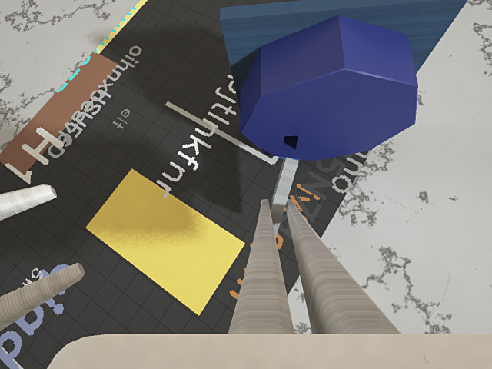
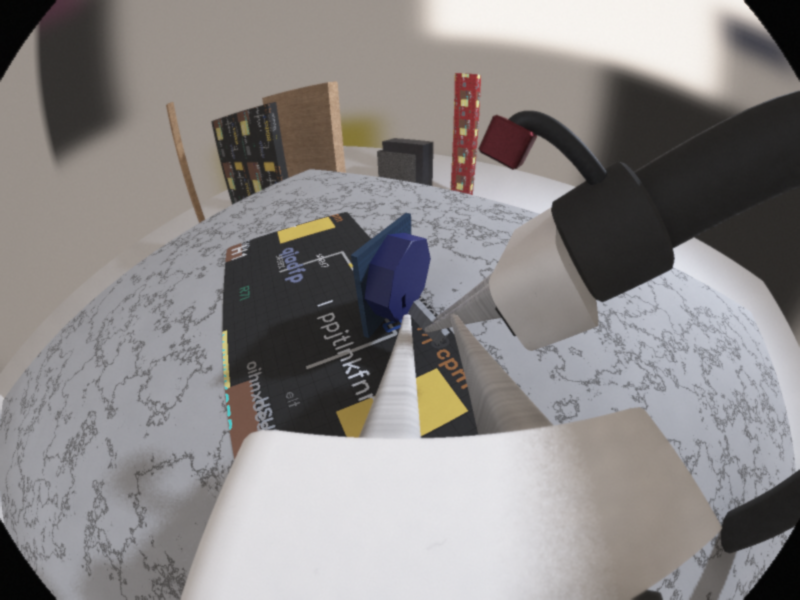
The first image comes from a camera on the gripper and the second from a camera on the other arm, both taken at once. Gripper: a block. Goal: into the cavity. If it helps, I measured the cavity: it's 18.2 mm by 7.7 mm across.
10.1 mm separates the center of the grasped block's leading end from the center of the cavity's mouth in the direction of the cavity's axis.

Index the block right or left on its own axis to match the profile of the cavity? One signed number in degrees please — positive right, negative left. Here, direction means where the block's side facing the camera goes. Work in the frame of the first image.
-6
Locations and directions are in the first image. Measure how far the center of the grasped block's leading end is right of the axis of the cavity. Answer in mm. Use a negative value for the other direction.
0.0
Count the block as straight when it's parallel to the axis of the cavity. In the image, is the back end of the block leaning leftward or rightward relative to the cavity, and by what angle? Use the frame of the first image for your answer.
Leftward, 19°
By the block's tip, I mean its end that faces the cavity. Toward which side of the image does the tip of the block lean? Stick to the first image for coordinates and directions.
Right
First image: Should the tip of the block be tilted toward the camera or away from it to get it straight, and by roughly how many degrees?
Away from the camera, 17°
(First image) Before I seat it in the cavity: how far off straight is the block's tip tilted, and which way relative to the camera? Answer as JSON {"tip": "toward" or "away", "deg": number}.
{"tip": "toward", "deg": 17}
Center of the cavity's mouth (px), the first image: x=290, y=143
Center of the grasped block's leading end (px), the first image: x=290, y=159
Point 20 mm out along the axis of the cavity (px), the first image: x=291, y=176
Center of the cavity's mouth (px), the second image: x=403, y=302
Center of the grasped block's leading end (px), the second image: x=412, y=305
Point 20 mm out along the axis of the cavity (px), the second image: x=422, y=309
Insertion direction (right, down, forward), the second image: [-0.87, -0.32, 0.38]
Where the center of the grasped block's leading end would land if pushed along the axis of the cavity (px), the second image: x=403, y=302
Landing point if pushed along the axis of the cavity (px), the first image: x=290, y=143
